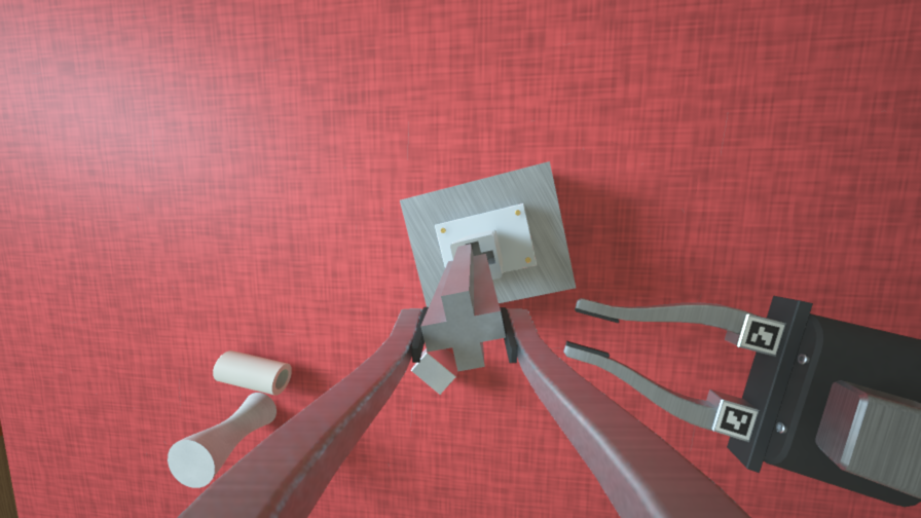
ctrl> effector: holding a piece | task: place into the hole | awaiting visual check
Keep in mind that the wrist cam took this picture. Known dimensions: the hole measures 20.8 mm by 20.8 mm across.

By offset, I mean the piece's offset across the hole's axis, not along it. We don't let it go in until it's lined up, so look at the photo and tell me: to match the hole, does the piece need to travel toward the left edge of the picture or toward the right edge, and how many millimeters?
Toward the right edge, 3.2 mm

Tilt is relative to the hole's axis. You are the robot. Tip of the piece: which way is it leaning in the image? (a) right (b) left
b

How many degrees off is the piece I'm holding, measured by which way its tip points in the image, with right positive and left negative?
-5°

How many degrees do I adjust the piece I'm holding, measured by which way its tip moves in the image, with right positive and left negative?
5°

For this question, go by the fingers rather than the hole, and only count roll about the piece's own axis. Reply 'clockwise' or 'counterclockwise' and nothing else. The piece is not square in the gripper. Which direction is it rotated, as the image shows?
counterclockwise

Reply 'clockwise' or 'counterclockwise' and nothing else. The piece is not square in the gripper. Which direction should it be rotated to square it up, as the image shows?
clockwise

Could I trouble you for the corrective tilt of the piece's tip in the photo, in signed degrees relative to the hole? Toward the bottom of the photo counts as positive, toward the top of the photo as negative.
+2°
